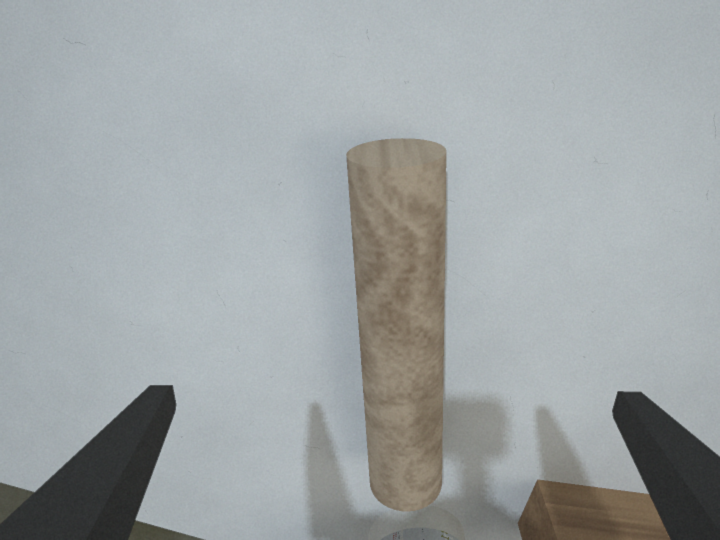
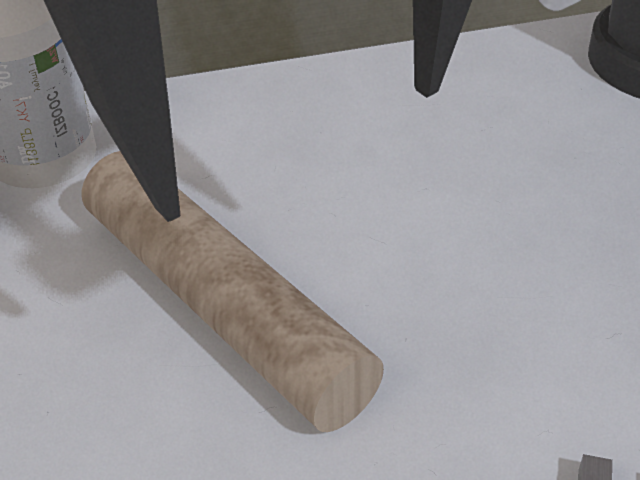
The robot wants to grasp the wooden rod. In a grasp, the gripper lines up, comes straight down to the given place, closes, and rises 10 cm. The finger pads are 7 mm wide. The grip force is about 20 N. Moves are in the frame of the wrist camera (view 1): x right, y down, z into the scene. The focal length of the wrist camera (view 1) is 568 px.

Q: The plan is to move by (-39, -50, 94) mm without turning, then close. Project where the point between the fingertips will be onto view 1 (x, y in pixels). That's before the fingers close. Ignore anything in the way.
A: (281, 217)

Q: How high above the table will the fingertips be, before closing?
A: 12 mm

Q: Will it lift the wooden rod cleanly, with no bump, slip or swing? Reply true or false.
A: false
